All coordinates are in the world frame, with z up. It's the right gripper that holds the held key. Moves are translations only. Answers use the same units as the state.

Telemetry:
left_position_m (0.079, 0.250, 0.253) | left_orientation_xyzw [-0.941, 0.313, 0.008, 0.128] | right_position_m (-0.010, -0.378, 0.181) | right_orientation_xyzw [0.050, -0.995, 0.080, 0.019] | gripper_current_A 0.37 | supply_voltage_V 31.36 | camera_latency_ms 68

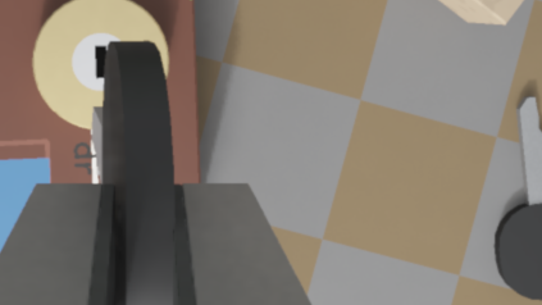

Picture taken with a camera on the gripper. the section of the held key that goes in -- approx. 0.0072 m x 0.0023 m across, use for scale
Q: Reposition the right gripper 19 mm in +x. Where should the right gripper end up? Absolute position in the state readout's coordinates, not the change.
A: (0.009, -0.378, 0.181)
